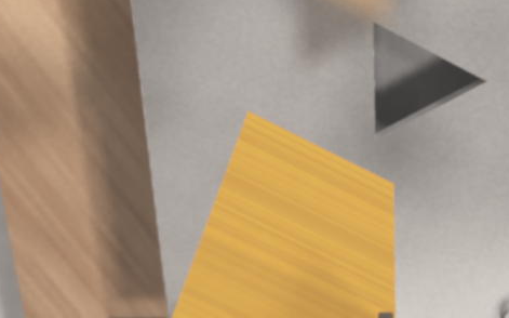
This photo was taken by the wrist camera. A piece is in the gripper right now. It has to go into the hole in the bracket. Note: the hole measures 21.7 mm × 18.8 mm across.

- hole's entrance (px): [411, 81]
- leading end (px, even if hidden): [300, 179]
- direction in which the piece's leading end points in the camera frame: [0.07, -0.31, 0.95]
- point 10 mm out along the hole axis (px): [414, 109]
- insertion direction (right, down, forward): [0.05, -0.31, 0.95]
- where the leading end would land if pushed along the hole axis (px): [317, 84]
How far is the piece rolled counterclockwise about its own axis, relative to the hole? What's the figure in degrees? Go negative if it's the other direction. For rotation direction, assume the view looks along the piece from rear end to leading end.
0
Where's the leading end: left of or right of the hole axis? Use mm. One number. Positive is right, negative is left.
-16
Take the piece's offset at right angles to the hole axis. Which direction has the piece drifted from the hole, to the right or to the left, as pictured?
It has drifted to the left.
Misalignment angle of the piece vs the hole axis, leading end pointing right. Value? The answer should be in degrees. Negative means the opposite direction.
+1
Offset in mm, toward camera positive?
-1 mm
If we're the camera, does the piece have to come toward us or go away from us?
toward us
